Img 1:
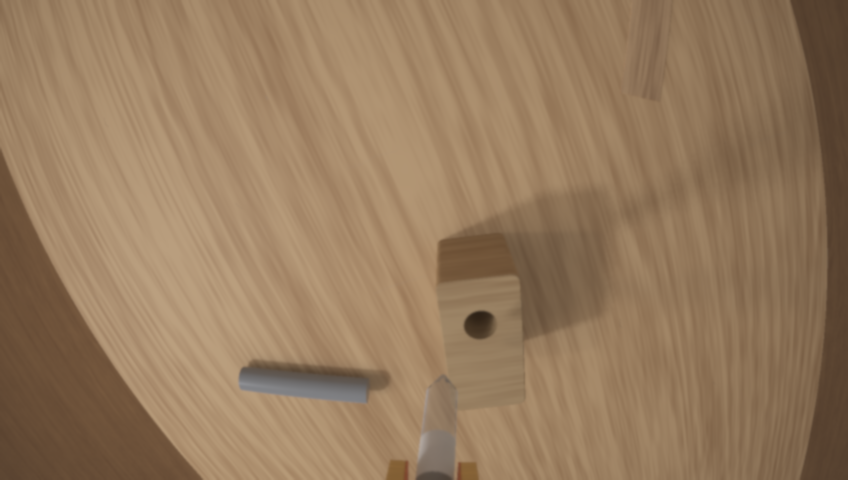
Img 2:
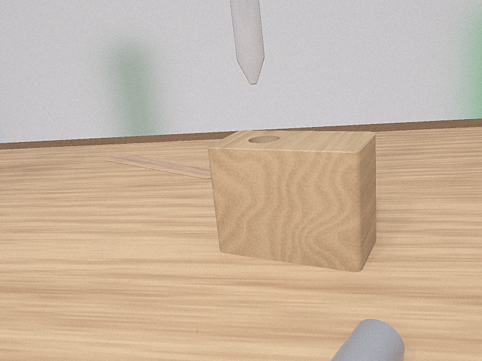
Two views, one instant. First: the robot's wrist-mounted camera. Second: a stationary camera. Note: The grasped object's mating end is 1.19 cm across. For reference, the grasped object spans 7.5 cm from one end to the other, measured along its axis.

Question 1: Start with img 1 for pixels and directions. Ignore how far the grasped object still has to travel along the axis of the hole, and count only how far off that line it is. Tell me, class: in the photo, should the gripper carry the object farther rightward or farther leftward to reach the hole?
It should carry it farther rightward.

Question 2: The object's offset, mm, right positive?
-17.2 mm

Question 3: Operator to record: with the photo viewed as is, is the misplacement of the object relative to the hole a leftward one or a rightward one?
Leftward

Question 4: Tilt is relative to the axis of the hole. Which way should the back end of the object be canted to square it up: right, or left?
It should be canted right.

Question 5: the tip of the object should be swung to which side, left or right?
left

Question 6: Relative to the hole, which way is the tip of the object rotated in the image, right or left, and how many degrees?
Right, 2.5 degrees

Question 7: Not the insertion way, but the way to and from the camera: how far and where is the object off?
6.1 mm too far from the camera

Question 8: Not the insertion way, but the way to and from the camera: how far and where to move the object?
6.1 mm closer to the camera

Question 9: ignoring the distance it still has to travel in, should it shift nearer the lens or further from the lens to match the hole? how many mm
nearer the lens, 6.1 mm
